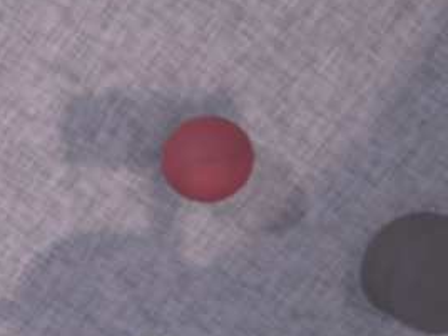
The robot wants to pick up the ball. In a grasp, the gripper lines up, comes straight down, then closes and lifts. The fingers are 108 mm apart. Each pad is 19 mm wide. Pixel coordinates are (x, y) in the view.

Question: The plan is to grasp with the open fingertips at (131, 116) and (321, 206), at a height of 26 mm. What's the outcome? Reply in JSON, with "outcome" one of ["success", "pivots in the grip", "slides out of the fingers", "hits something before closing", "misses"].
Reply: {"outcome": "success"}
